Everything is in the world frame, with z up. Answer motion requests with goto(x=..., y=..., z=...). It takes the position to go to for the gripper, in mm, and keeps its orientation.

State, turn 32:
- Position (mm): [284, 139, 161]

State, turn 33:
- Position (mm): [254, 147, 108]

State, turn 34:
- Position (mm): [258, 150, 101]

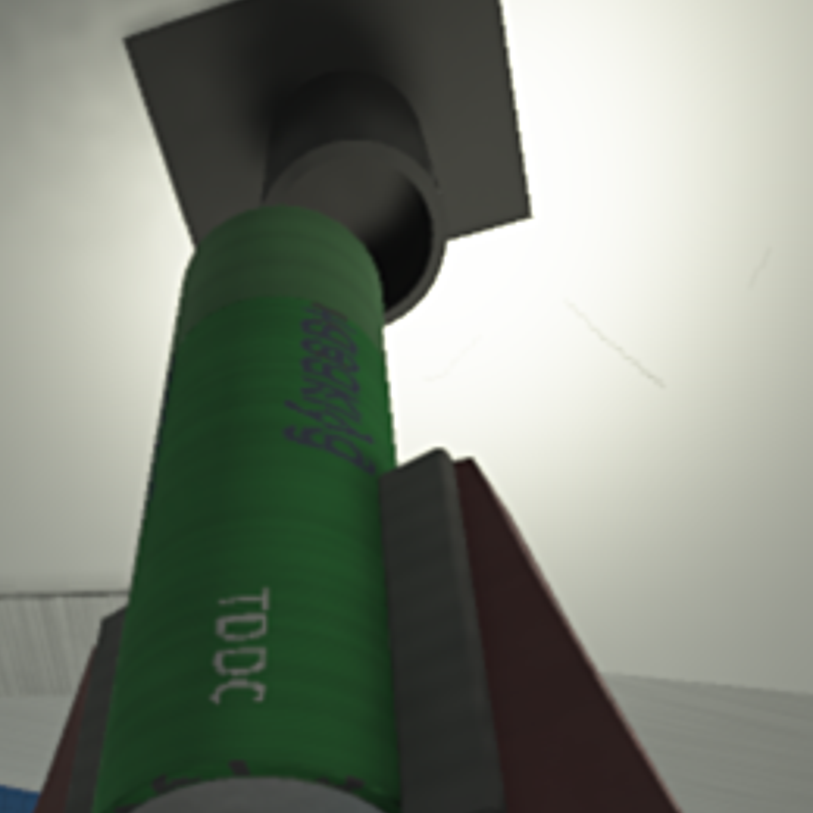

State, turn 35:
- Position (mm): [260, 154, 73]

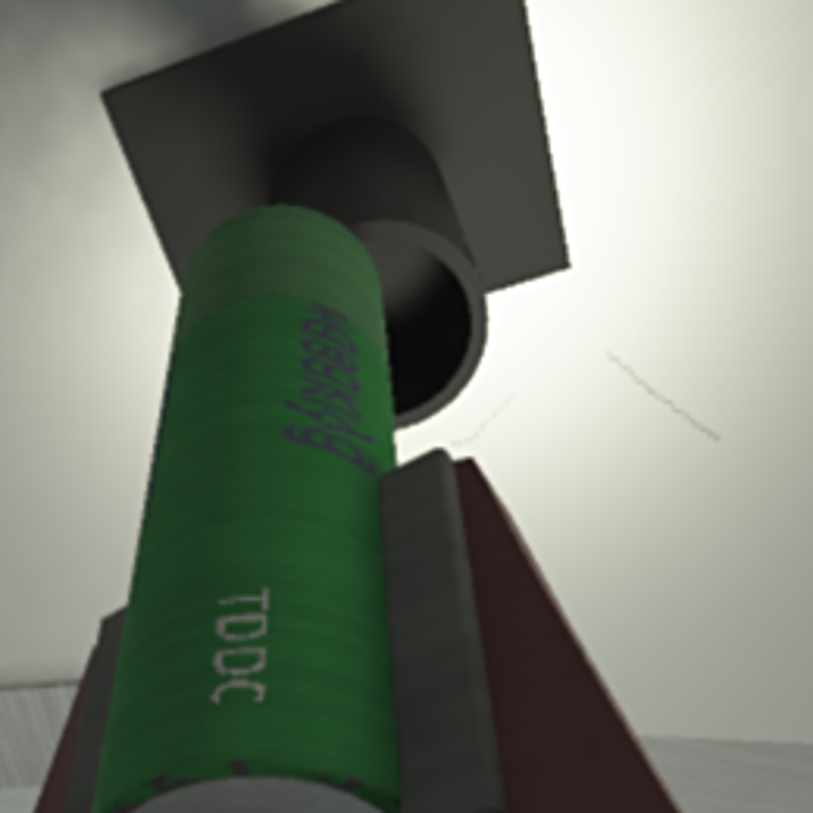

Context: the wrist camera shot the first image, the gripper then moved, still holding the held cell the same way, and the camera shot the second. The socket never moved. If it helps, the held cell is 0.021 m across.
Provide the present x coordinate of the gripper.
260 mm
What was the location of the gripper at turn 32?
[284, 139, 161]
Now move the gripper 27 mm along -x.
goto(x=233, y=154, z=73)
